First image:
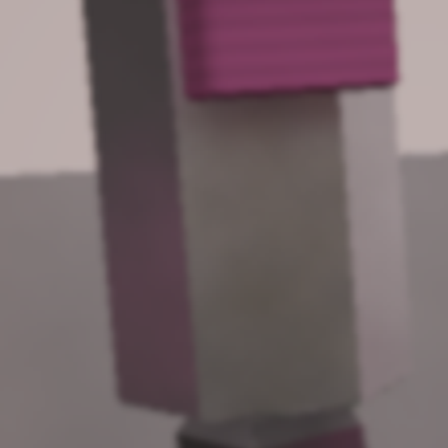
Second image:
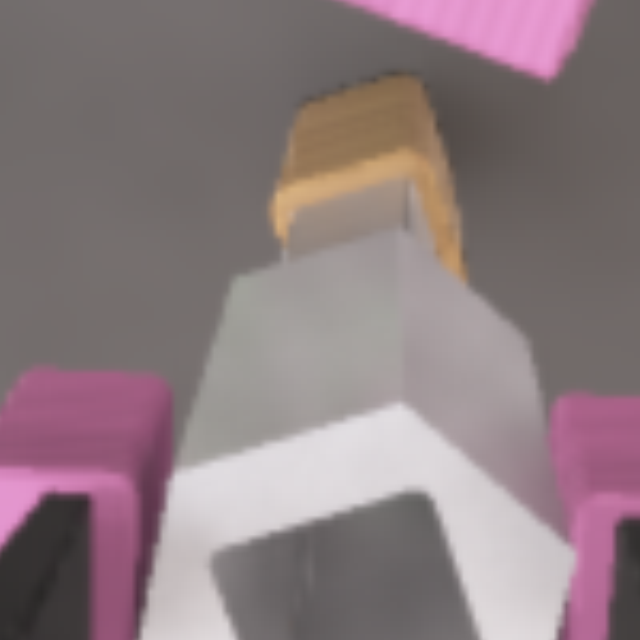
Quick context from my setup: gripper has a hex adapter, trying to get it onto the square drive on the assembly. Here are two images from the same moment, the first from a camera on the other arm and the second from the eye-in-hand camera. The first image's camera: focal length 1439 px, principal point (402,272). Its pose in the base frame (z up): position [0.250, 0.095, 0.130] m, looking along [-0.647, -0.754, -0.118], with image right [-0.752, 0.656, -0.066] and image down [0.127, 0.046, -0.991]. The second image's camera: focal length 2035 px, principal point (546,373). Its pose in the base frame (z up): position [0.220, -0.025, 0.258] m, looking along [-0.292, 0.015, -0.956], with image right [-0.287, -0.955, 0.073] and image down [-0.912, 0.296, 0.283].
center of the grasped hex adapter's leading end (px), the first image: (268,388)
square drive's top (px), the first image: (268,408)
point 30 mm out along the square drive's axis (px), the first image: (242,68)
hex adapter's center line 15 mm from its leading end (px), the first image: (255,221)
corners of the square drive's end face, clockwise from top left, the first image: (186,412), (281,391), (351,403), (254,427)
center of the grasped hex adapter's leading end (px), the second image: (364,388)
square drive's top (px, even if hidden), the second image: (364,380)
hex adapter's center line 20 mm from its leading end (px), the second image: (360,472)
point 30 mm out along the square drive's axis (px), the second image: (358,513)
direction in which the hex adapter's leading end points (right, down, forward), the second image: [-0.07, -0.28, 0.96]
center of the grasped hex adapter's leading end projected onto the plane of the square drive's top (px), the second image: (364,381)
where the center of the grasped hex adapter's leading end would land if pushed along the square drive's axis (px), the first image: (269,407)
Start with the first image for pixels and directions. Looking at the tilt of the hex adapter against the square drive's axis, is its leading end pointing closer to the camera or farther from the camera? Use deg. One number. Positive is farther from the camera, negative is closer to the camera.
0
